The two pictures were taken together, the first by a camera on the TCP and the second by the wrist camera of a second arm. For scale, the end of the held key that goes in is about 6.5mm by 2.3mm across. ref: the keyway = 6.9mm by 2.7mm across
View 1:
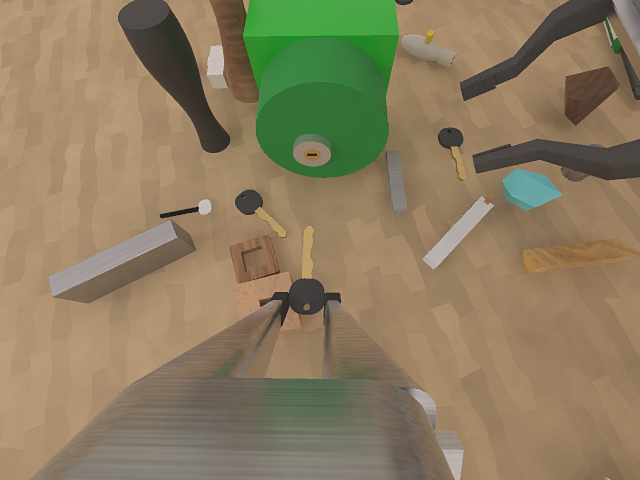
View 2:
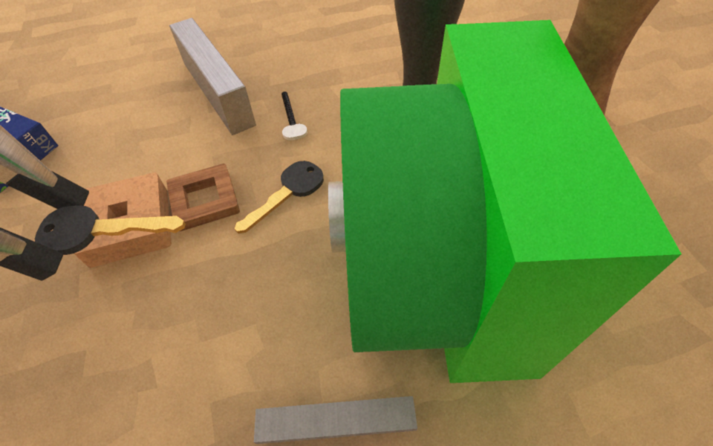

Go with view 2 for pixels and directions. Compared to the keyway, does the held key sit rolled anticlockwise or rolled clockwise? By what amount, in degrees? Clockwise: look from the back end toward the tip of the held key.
0°
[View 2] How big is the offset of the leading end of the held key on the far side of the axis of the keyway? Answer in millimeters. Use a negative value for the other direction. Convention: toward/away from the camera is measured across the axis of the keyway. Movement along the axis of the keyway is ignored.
0.0
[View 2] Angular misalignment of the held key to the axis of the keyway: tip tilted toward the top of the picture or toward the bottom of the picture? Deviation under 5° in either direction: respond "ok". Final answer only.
ok
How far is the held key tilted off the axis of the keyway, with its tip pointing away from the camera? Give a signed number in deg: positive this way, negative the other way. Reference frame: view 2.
0
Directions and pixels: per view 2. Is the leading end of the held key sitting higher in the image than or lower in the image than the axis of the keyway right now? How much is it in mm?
0.0 mm
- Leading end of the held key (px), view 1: (309, 226)
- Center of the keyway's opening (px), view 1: (312, 154)
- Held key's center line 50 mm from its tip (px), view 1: (306, 307)
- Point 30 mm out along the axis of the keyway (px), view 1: (310, 191)
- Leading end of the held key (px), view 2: (183, 224)
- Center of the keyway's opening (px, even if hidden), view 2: (330, 217)
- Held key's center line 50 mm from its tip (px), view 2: (51, 230)
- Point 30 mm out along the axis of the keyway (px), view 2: (251, 221)
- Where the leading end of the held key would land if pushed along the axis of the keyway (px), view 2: (330, 217)
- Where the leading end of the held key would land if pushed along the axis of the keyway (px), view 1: (312, 154)
